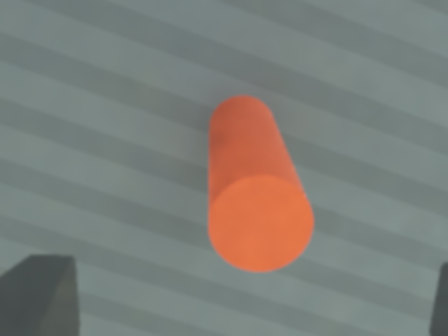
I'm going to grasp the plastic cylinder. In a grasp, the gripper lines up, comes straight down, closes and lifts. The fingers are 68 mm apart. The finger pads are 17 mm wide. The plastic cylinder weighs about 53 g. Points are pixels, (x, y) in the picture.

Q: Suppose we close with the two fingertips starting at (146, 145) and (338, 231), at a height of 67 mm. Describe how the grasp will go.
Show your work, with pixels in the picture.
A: Way in: clear.
The fingers overlap it by 35 mm from their tips.
Width at the pads: 26 mm
Once gripped, the pads press on it head-on.
Weight: about 53 g
Center of mass: (249, 165), 4 mm horizontally from the middle of where it's gripped
The pads can hold that.
Answer: It's held firmly, and lifts cleanly.
